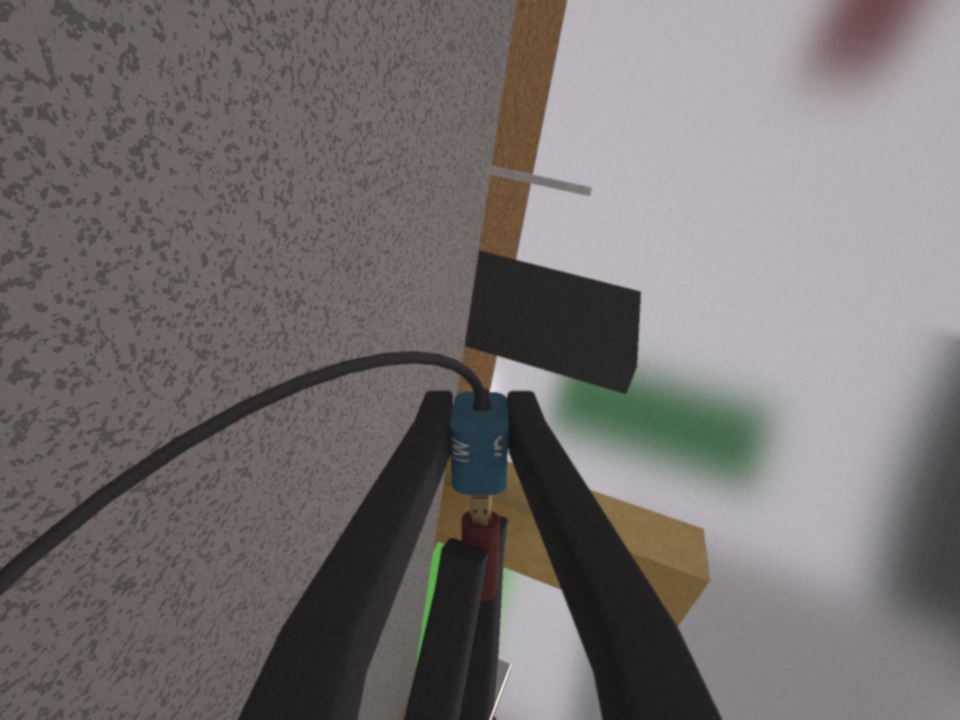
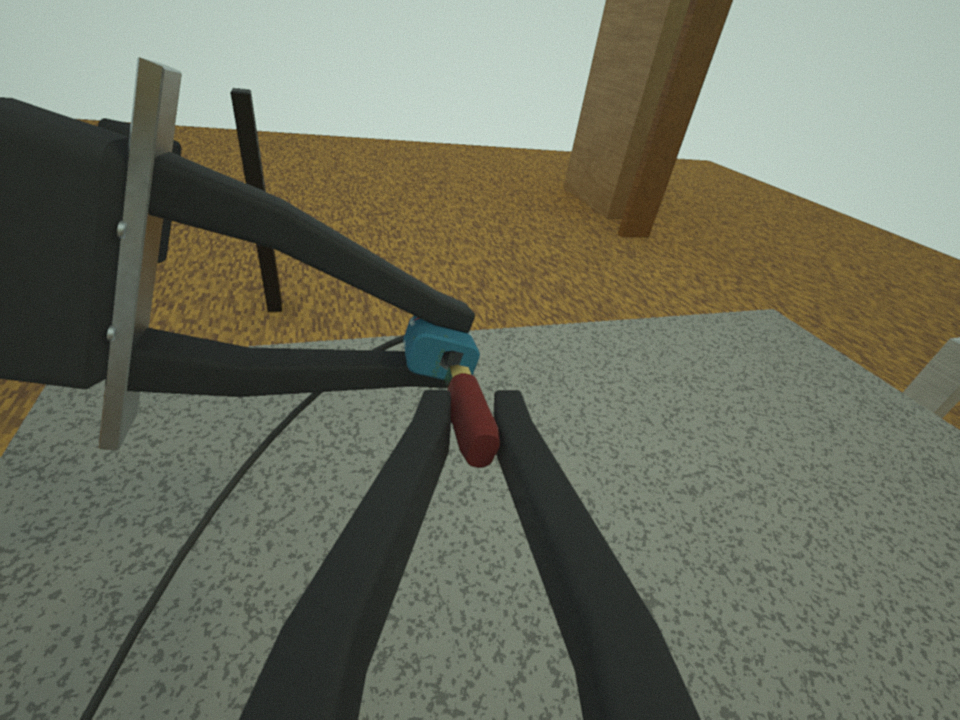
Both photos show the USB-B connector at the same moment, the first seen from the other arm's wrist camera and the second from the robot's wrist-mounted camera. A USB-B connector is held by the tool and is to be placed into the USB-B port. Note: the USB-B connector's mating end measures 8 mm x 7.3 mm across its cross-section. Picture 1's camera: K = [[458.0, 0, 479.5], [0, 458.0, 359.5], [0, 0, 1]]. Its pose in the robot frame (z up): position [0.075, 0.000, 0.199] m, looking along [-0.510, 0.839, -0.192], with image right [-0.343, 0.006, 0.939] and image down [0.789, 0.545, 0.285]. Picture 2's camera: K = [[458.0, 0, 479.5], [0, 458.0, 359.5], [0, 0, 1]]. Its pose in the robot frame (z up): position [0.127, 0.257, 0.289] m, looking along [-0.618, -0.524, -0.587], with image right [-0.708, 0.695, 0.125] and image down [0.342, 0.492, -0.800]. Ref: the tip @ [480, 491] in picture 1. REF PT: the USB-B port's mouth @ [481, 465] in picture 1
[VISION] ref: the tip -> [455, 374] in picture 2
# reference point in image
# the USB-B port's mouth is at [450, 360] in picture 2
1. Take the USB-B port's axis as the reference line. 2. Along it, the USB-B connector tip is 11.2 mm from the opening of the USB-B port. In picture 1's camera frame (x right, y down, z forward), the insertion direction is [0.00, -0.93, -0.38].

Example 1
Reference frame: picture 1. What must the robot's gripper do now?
It's lined up and straight, so push it straight in.
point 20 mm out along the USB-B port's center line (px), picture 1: [481, 511]
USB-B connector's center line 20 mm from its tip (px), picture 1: [480, 535]
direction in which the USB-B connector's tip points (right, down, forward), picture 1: [0.00, -0.93, -0.38]
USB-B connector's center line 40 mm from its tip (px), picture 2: [477, 435]
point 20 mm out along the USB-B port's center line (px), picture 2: [459, 384]
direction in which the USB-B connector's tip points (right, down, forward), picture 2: [-0.21, -0.44, 0.87]
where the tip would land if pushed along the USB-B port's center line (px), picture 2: [451, 361]
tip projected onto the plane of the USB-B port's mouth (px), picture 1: [480, 465]
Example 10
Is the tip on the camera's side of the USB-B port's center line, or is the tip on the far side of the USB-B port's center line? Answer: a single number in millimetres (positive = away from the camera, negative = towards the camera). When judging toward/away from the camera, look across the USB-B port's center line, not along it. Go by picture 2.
0.3
